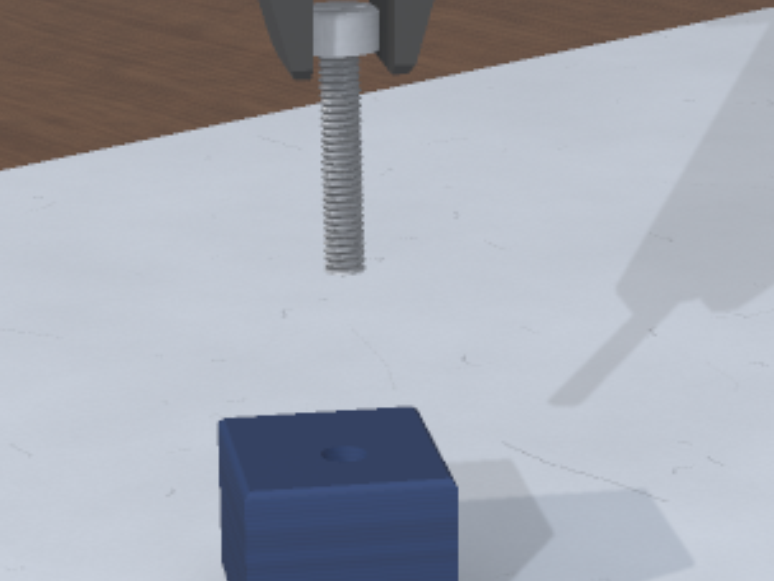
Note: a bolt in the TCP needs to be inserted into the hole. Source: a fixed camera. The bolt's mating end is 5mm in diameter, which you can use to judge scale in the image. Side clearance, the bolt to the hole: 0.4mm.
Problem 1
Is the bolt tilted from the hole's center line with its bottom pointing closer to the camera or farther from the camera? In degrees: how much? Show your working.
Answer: If it were straight, the bolt would be seen about 74° from end-on
It's seen about 76° from end-on
Its top leans 76 - 74 = 2° farther from the camera, so its bottom points closer to the camera
Final answer: 2° closer

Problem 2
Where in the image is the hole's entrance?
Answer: (344, 454)

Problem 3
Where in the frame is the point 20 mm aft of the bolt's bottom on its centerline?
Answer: (340, 104)

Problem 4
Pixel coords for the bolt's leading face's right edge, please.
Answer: (365, 270)

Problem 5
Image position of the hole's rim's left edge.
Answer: (320, 454)

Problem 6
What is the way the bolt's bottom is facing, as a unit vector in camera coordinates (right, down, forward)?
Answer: [0.03, 0.96, 0.27]

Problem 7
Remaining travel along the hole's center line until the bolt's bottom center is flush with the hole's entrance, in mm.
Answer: 23.3 mm

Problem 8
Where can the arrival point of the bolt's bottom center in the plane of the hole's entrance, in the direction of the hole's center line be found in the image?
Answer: (348, 457)
